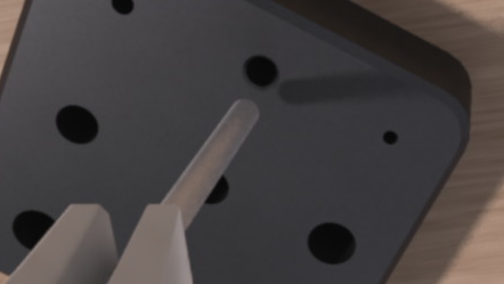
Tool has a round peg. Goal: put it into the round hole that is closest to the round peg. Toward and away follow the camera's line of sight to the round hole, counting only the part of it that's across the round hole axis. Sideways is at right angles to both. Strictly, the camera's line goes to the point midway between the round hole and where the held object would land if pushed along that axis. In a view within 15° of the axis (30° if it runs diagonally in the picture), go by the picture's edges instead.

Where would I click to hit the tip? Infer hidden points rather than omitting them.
[246, 111]
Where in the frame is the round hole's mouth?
[260, 72]
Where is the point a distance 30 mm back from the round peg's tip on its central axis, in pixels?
[191, 189]
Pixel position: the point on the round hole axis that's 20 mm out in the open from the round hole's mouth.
[235, 124]
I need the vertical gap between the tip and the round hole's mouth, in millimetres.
7.1 mm
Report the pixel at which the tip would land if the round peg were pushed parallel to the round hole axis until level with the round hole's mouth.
[254, 93]
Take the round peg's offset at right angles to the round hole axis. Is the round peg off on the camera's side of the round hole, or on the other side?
the other side
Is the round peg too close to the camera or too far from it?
Too far
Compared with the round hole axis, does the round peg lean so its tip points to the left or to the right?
right
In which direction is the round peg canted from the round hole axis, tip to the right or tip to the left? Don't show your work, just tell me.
right
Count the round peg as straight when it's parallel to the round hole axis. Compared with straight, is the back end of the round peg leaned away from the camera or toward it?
Toward the camera
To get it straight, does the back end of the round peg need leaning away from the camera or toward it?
Away from the camera
